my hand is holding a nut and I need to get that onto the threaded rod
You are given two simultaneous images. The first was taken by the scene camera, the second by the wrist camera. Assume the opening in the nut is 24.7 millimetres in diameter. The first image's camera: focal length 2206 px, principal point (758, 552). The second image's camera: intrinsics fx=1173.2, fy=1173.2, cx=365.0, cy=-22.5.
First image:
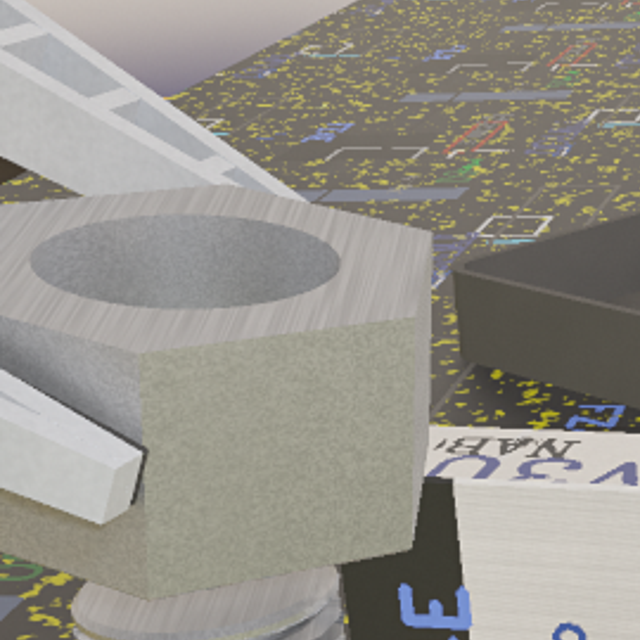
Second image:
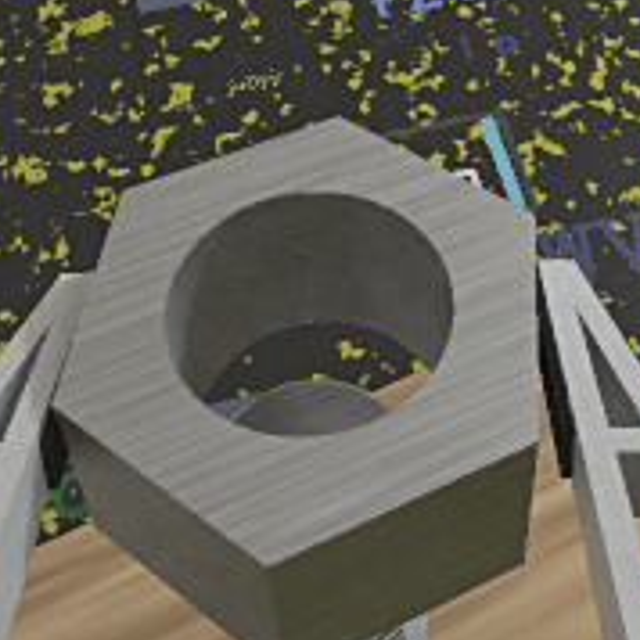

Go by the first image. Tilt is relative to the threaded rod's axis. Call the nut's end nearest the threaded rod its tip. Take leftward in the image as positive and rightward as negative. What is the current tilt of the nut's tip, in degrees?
6°

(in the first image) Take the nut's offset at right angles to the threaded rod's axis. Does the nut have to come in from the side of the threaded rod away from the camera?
No

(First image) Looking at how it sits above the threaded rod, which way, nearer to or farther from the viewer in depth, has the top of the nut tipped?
Toward the viewer

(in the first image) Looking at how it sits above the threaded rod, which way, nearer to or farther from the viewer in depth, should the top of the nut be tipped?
Away from the viewer

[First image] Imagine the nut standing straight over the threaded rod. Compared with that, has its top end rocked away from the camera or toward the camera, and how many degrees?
Toward the camera, 5 degrees.
